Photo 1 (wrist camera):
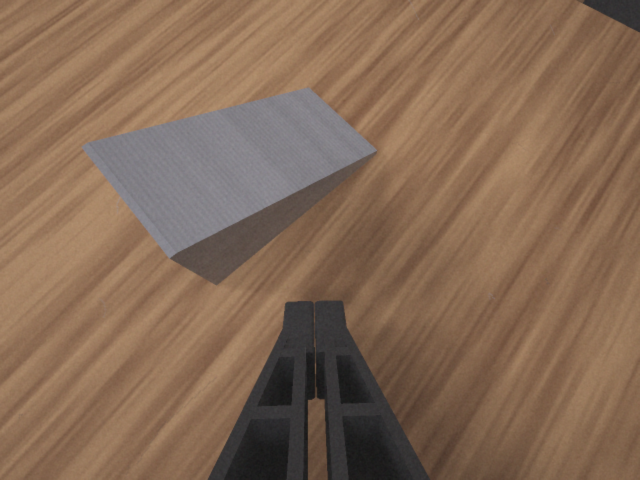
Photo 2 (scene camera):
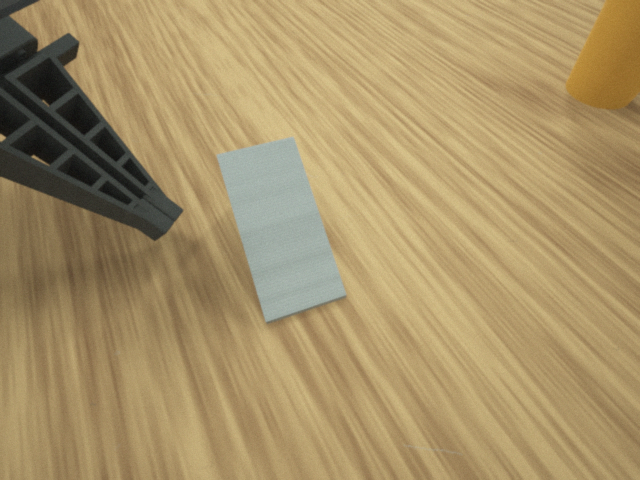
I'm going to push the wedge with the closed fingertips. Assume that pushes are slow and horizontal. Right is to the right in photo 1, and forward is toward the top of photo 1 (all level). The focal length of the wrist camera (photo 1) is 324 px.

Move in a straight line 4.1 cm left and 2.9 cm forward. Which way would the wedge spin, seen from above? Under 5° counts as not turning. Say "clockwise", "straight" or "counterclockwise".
clockwise
